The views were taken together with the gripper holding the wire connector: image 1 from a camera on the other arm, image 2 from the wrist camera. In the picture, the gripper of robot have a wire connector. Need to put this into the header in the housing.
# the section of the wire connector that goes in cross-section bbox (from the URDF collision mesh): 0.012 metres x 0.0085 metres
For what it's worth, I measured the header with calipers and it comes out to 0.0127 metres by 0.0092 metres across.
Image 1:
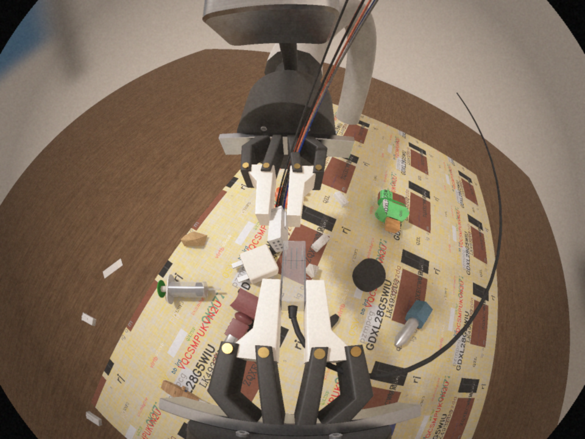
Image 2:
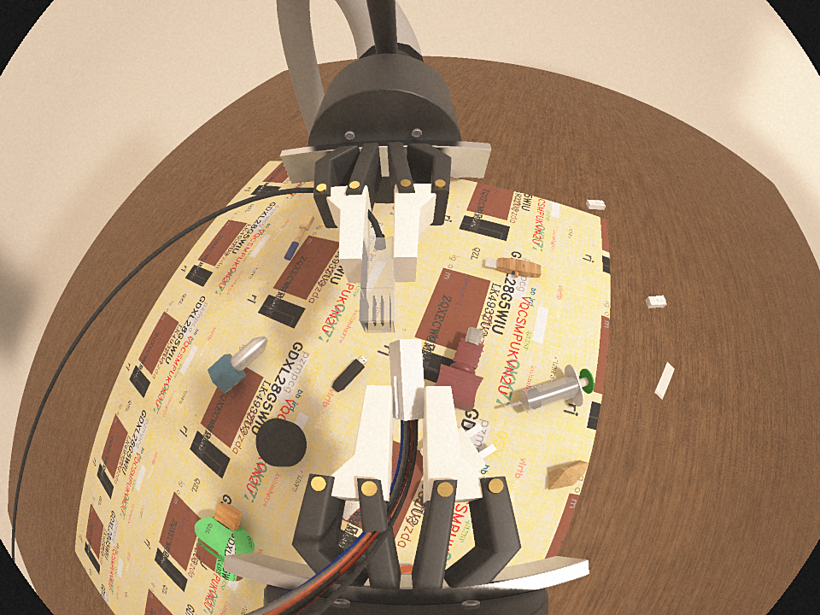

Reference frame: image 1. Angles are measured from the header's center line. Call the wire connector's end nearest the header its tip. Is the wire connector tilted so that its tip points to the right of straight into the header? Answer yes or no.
yes
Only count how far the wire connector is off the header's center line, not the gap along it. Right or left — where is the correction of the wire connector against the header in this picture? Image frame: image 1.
Right
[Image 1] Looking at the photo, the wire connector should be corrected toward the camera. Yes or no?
Yes
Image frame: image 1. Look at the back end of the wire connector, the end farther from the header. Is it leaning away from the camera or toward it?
Away
